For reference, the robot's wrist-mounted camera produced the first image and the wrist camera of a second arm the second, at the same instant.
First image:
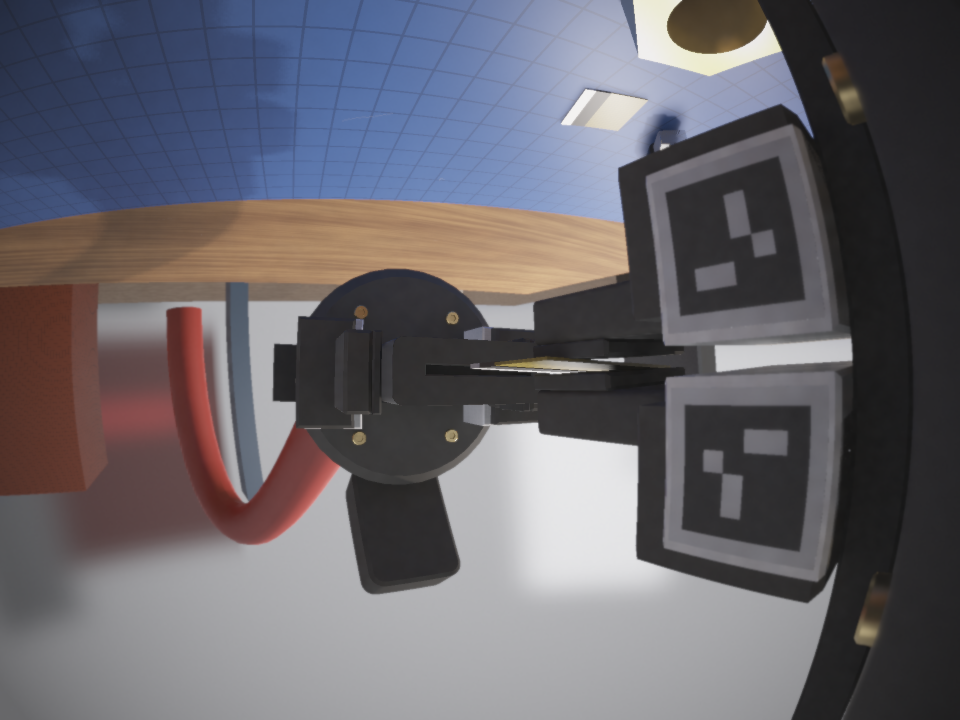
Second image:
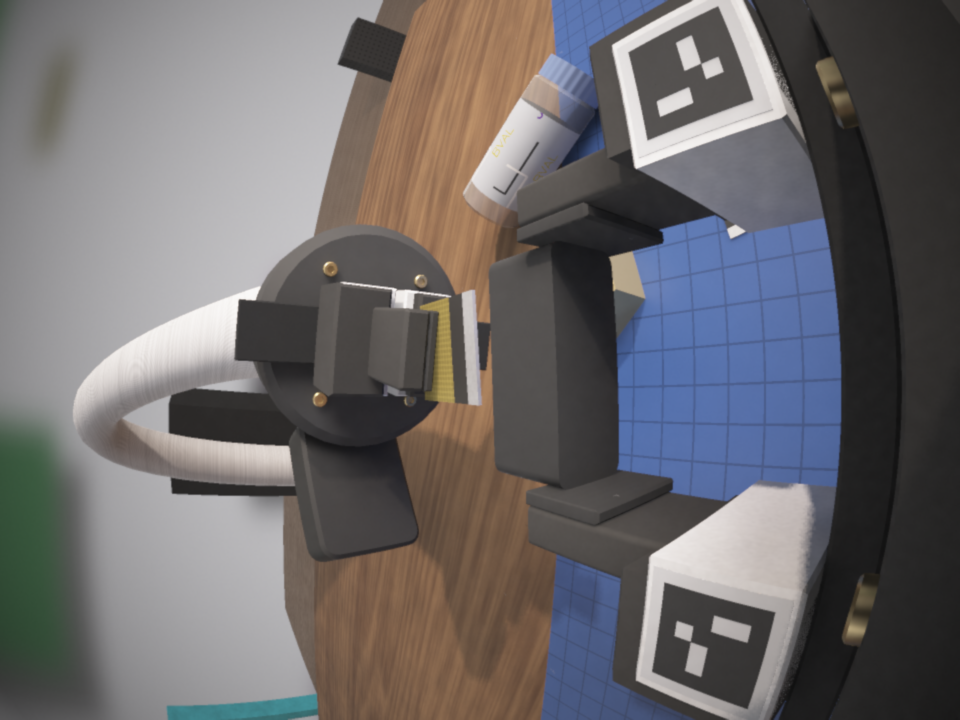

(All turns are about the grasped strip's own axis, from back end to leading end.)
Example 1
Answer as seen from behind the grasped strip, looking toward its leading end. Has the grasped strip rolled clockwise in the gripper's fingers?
Yes
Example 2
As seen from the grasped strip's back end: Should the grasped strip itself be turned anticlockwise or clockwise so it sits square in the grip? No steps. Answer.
Anticlockwise
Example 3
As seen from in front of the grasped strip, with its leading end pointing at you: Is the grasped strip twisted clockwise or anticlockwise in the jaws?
Anticlockwise
